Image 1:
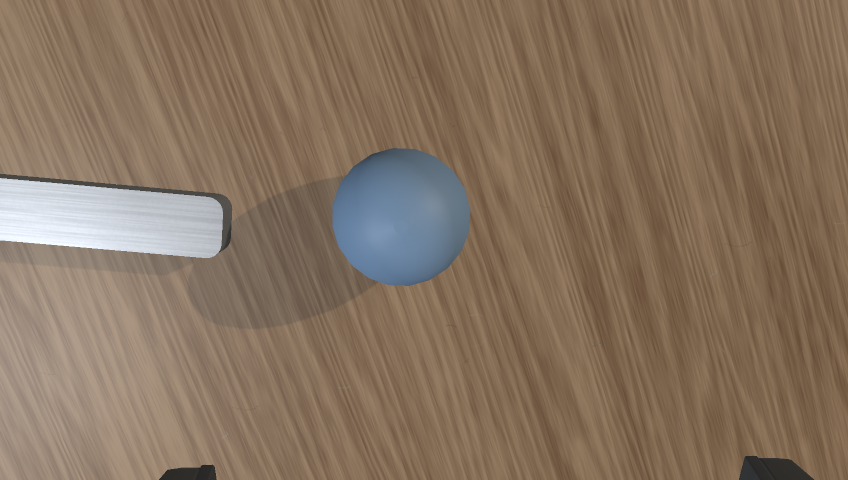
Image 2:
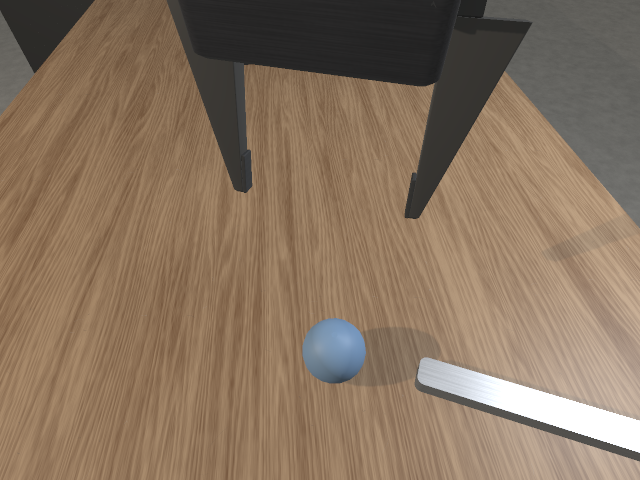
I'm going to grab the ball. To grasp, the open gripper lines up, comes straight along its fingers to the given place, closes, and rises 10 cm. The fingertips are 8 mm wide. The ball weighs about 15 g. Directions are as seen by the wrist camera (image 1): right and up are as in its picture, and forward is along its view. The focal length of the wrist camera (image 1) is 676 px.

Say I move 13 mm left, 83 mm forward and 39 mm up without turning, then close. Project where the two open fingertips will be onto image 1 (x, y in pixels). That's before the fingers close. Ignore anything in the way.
[264, 220] and [540, 218]

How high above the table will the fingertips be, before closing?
21 mm

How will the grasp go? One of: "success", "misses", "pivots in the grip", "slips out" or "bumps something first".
success

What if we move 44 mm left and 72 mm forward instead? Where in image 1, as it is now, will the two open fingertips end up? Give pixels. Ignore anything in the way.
[127, 377] and [423, 373]
